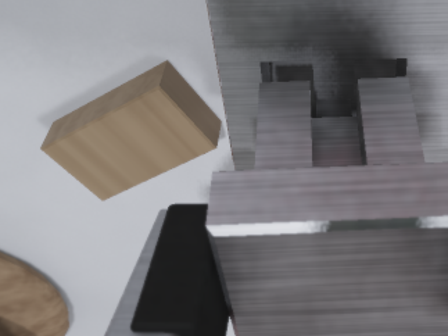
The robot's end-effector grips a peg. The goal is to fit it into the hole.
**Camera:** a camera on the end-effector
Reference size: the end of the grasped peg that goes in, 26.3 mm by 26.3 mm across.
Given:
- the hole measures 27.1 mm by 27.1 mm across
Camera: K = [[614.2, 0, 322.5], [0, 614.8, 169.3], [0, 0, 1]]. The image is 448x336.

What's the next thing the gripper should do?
Tilt the peg's tail end 4 deg closer to the camera, pivoting on its leading end. Then guide it straight in.

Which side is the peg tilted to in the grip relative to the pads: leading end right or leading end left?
Left

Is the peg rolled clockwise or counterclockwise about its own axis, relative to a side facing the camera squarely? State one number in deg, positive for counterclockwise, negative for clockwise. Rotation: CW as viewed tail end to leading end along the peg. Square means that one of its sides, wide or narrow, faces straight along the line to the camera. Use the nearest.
-2

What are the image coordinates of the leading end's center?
(334, 133)

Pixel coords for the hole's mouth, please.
(334, 118)

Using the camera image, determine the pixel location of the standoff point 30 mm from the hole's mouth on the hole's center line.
(337, 232)

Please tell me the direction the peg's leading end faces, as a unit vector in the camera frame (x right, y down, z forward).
[-0.03, -0.74, 0.68]

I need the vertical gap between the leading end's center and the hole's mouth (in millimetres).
5 mm

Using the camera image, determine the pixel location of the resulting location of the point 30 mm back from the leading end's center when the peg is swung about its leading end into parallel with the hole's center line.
(337, 256)

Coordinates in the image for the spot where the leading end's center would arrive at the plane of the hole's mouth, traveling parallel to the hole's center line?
(333, 117)
